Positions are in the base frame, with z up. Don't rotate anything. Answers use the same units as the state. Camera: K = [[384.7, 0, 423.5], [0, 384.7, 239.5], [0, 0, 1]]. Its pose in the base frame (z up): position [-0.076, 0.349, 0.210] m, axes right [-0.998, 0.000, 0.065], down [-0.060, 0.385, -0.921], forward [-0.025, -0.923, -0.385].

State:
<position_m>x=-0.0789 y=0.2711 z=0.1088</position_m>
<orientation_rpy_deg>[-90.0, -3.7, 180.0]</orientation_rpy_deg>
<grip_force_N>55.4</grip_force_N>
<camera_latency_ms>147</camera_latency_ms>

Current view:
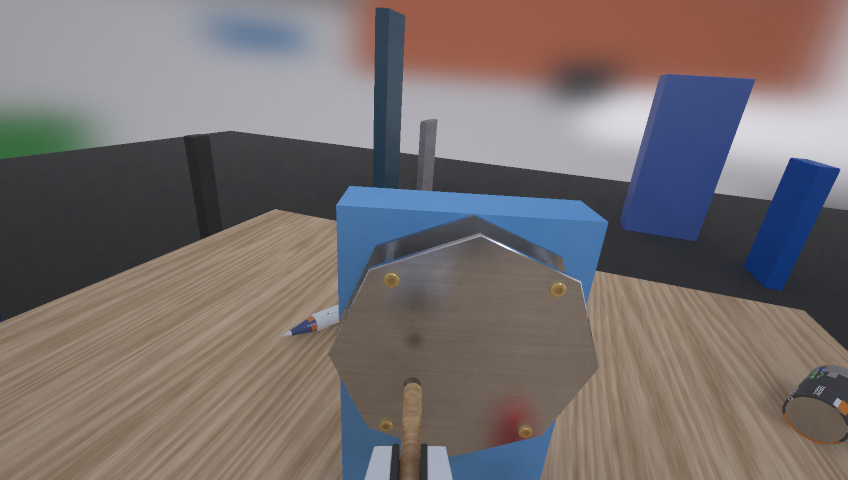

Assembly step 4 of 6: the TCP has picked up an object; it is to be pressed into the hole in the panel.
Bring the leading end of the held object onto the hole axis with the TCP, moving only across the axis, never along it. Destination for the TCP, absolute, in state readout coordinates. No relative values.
x=-0.0788 y=0.2711 z=0.0983

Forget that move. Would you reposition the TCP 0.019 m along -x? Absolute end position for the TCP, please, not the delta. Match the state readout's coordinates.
x=-0.0979 y=0.2711 z=0.1088
